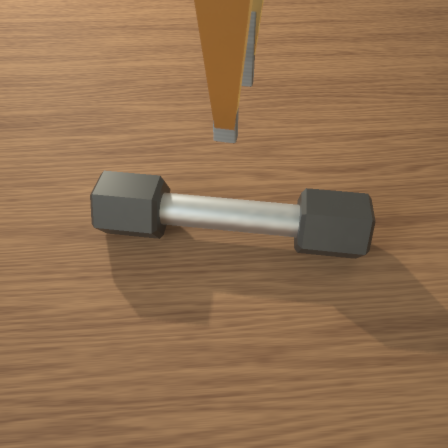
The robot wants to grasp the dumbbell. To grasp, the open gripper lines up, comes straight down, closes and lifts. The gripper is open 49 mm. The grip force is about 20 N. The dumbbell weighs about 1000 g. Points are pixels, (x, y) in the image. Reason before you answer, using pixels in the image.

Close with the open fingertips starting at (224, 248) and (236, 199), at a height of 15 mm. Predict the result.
Way in: clear.
The fingers overlap it by 19 mm from their tips.
Width at the pads: 24 mm
Once gripped, the pads press on it head-on.
Weight: about 1000 g
Center of mass: (229, 214), 1 mm horizontally from the middle of where it's gripped
The pads can hold that.
Answer: It's held firmly, and lifts cleanly.
